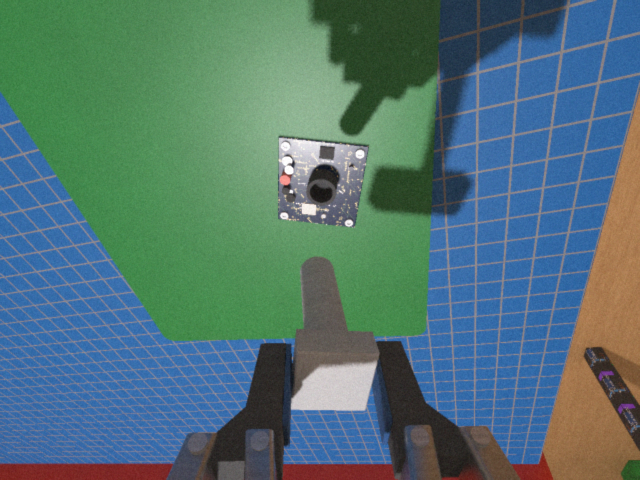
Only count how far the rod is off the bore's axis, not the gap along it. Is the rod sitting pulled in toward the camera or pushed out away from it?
Pulled in toward the camera, 9.9 mm.
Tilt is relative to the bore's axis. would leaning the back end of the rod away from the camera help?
yes
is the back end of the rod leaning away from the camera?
no
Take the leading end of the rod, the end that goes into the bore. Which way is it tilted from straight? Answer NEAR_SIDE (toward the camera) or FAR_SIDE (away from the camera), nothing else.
FAR_SIDE
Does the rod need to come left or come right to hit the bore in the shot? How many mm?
Left, 3.9 mm
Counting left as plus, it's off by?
-3.9 mm
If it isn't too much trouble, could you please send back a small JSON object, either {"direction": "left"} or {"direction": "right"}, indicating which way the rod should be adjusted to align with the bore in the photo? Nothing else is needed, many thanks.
{"direction": "left"}
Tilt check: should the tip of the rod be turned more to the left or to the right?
right
